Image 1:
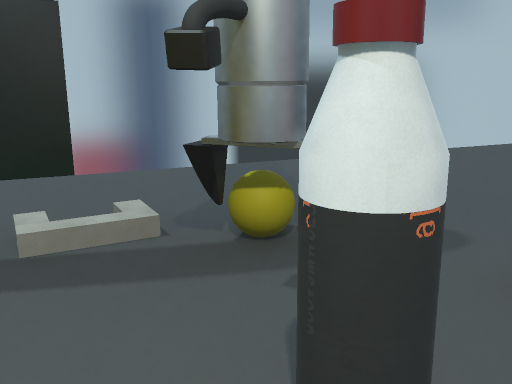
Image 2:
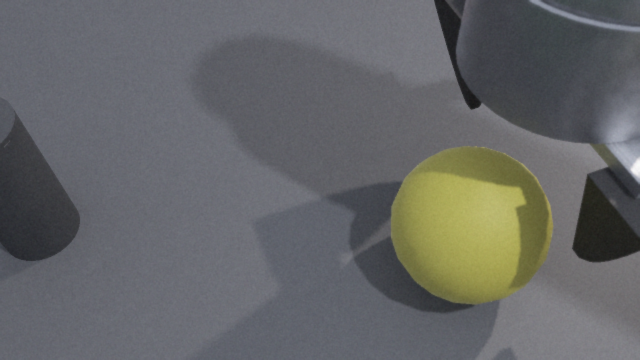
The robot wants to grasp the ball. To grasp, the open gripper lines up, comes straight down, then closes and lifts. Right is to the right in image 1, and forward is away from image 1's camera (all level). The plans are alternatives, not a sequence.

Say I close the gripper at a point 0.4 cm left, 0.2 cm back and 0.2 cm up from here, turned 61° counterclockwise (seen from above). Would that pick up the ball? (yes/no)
no

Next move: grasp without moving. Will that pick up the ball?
No

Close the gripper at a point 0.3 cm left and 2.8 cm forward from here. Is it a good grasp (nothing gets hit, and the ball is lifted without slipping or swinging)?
Yes

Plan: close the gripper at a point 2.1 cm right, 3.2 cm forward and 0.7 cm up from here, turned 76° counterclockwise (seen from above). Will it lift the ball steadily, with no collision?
No

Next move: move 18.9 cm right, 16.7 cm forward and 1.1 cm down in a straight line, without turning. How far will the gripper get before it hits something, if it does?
About 0.9 cm

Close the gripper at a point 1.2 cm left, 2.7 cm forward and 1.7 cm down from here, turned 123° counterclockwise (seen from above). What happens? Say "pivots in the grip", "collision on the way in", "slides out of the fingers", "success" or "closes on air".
success

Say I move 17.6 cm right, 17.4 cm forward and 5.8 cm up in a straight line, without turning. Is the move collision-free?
No

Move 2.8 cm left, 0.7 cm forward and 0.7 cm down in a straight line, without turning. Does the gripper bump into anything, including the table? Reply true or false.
false
